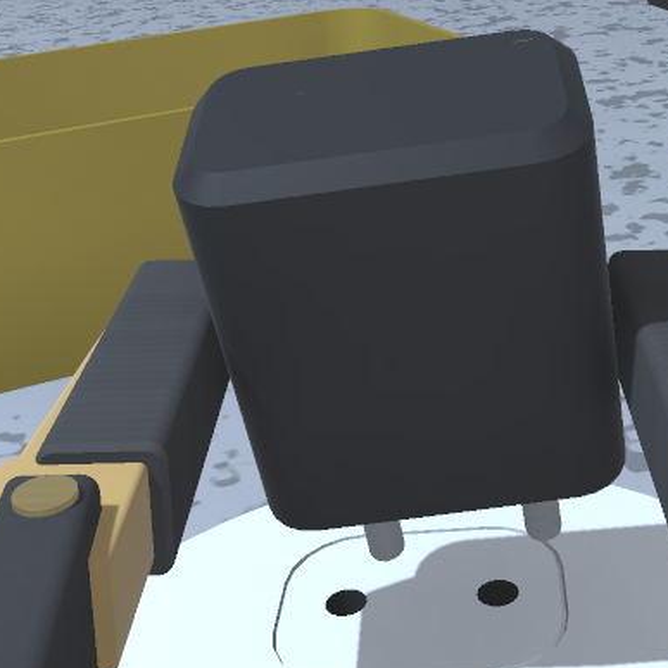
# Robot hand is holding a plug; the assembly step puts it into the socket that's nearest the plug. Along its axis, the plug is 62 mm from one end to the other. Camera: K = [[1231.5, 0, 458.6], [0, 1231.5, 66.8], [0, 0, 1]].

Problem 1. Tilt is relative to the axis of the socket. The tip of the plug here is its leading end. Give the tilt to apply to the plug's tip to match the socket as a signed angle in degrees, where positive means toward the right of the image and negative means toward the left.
-5°
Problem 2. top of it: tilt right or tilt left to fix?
right
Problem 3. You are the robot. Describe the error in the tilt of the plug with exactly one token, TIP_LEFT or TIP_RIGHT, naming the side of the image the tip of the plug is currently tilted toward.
TIP_RIGHT
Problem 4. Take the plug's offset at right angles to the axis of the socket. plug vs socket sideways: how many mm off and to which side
6.0 mm, right
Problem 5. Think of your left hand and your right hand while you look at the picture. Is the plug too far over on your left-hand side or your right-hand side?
It's too far over on the right-hand side.
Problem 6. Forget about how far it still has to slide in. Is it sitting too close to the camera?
Yes
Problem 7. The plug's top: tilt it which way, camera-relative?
Away from the camera.
